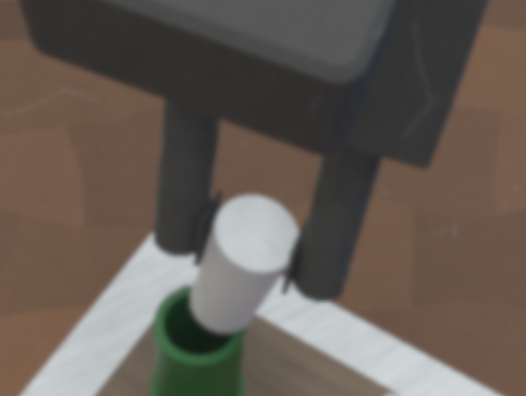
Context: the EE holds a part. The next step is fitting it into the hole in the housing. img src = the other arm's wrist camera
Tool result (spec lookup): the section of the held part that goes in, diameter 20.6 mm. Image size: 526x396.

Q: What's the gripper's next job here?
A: Tilt the part's tail end 12° left and 3° away from the camera, pivoting on its tip. Shift the part 6.3 mm left and 1.4 mm toward the camera. Then guide it straight in.
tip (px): (222, 303)
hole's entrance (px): (199, 323)
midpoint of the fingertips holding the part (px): (247, 264)
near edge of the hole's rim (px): (197, 355)
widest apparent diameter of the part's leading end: 66 px
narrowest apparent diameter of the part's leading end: 57 px
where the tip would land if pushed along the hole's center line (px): (221, 320)
